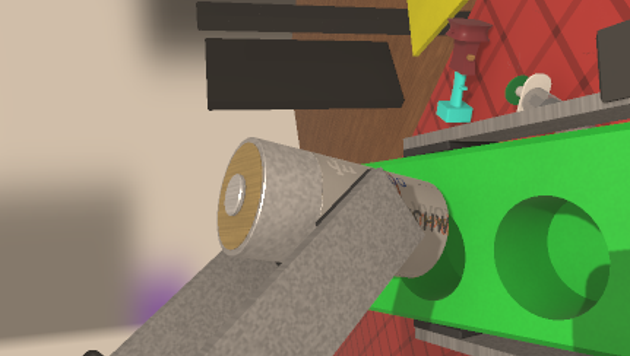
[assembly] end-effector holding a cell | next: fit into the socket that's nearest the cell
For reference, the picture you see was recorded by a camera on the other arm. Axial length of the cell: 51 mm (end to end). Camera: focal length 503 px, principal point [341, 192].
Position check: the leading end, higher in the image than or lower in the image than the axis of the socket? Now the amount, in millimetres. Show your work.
Leading end at [414, 228], socket at [426, 251]
Gap along the axis ≈ 2.9 mm
Pushed straight in, it lands at [422, 227]
Its miss has a component of 23.5 px toward the top of the picture
Scale that way ≈ 3.74 px/mm
Offset = 23.5 / 3.74 = 6.3 mm
Answer: higher, 6.3 mm
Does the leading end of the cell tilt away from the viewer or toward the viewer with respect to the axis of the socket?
toward
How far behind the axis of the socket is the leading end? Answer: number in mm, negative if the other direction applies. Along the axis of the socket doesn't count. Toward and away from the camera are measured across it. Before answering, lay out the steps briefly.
Leading end at [414, 228], socket at [426, 251]
Gap along the axis ≈ 2.9 mm
Pushed straight in, it lands at [422, 227]
Its miss has a component of 0.5 px away from the viewer
Scale that way ≈ 2.7 px/mm
Offset = 0.5 / 2.7 = 0.2 mm
Answer: 0.2
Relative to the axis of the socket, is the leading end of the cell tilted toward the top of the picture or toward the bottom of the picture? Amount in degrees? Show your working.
Leading end at [414, 228]
50 mm back along its center line: [237, 195]
If it were straight, that would be at [242, 246]
The difference has a component of 52.6 px toward the top of the picture
At about 4.73 px/mm, that's 52.6 / 4.73 = 11.1 mm
Its tail end leans asin(11.1 / 50) = 13° that way, so its leading end points toward the bottom of the picture
Answer: down, 13°
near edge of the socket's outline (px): [464, 247]
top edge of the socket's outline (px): [419, 202]
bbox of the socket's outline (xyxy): [392, 202, 465, 300]
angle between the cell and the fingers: 49°
